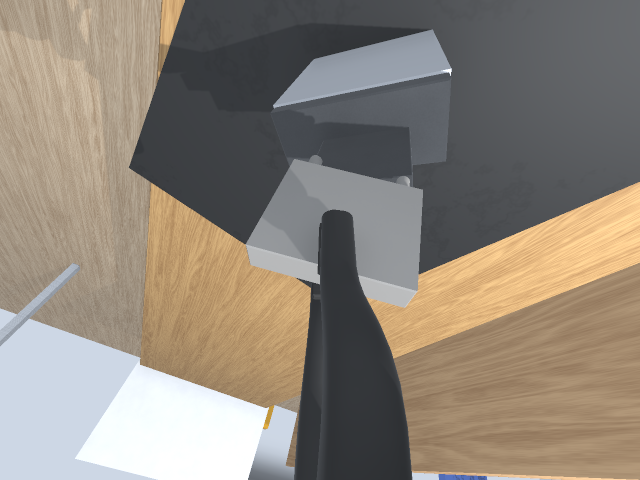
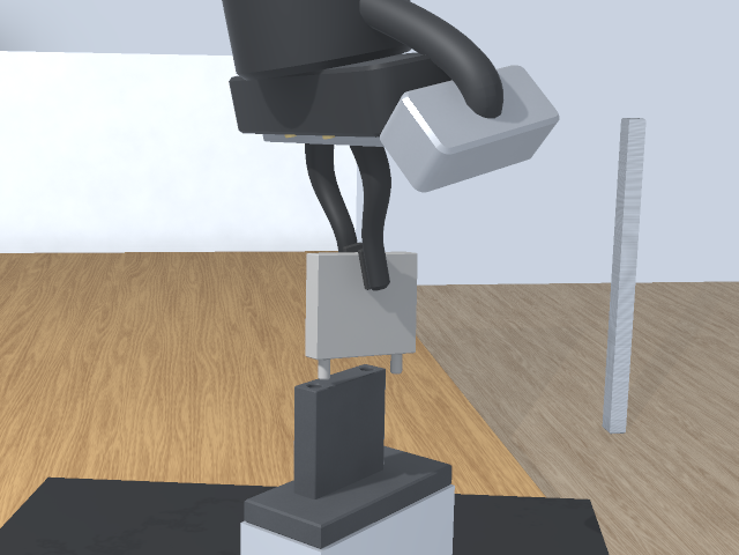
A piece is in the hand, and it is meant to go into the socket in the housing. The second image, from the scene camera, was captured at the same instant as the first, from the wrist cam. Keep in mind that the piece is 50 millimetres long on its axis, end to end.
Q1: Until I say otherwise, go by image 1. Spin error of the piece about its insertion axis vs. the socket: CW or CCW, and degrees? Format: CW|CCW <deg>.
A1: CW 20
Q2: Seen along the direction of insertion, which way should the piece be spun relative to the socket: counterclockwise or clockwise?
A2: It should be spun counterclockwise.
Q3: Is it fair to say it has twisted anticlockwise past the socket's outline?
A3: No
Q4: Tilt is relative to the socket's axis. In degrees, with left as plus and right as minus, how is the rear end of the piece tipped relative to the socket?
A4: +4°
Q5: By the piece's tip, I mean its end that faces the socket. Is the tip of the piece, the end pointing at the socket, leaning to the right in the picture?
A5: Yes
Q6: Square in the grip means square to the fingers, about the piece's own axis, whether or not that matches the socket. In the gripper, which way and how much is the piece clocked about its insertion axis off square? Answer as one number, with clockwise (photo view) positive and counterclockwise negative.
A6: -3°
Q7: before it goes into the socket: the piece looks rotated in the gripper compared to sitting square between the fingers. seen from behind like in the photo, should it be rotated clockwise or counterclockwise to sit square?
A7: clockwise
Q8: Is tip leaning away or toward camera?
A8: toward
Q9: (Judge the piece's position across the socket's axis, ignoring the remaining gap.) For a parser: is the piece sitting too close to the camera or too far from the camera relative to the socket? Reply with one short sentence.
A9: It is too close to the camera.
